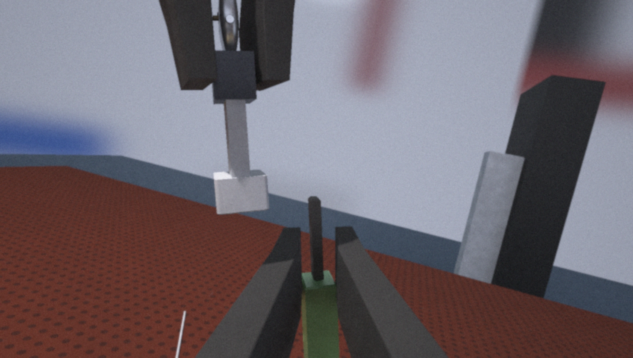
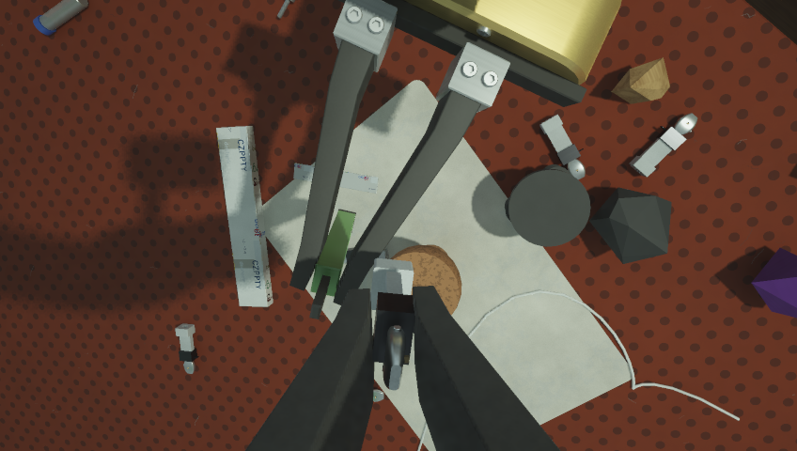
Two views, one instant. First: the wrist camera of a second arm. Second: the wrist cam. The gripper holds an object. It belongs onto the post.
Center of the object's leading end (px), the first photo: (241,206)
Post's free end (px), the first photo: (314,197)
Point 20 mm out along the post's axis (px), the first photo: (311,137)
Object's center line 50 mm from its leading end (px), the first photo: (227,9)
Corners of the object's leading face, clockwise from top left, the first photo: (216,203), (261,199), (269,209), (217,215)
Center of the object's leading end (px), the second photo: (391,279)
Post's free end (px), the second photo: (315,312)
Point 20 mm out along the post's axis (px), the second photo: (305,342)
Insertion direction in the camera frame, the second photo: [-0.03, -0.27, 0.96]
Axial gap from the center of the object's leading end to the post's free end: 3.0 mm
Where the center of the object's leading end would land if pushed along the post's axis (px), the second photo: (390,276)
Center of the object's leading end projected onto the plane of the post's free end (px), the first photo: (242,217)
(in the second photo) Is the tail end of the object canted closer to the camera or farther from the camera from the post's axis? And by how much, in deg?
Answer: 0°
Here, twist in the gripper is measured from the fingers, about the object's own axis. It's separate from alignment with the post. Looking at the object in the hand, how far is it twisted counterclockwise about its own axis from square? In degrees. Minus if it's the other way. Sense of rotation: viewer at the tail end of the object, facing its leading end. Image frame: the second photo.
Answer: -9
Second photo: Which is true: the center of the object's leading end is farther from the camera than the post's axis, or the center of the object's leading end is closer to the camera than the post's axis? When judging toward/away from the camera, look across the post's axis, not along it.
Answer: Closer
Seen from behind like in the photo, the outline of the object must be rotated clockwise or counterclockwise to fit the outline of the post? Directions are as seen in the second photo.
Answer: clockwise
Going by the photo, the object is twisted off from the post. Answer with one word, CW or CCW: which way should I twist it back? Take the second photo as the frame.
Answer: CW
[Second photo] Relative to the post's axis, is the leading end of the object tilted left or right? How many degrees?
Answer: 0°
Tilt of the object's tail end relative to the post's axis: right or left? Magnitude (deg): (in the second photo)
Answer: 0°
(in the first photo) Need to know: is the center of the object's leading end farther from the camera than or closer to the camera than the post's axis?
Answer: Closer
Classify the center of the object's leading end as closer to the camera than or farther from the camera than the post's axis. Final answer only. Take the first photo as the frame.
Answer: Closer
